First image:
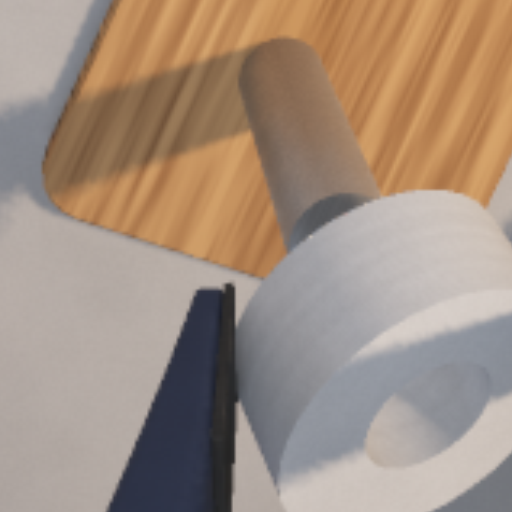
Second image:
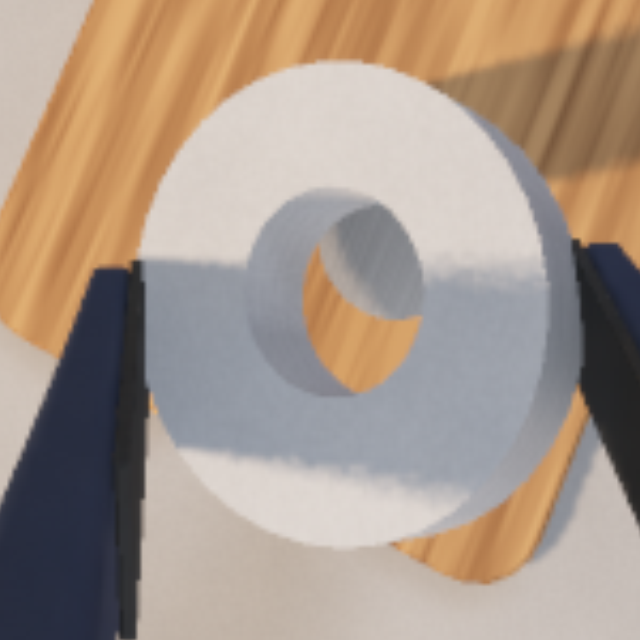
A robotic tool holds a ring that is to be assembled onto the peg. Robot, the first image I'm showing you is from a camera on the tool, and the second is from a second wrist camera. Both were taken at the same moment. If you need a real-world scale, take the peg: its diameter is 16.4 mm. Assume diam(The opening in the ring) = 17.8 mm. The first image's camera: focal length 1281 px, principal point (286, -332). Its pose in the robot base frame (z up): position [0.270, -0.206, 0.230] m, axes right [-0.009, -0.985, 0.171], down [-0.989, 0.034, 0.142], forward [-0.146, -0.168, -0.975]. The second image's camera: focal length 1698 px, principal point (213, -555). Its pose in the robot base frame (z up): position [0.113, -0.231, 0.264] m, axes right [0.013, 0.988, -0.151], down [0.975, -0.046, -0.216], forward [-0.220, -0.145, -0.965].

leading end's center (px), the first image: (369, 307)
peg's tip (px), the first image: (342, 244)
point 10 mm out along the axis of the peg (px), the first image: (357, 286)
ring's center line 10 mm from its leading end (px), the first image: (404, 370)
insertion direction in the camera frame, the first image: [-0.17, -0.14, 0.97]
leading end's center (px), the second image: (385, 299)
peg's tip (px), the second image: (391, 239)
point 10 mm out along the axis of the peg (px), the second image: (387, 262)
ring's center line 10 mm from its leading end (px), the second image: (354, 293)
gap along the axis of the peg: 17.4 mm
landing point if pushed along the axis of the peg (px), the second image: (393, 257)
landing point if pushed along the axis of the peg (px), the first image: (341, 233)

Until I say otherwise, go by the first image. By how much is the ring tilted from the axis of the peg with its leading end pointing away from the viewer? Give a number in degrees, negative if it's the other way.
-20

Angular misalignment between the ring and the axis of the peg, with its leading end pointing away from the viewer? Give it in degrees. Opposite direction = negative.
-20

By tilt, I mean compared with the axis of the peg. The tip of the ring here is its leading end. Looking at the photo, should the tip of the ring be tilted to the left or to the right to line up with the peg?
To the right.

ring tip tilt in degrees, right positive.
-8

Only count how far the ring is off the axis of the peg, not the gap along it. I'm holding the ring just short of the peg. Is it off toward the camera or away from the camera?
It's off toward the camera.

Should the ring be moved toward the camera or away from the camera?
away from the camera
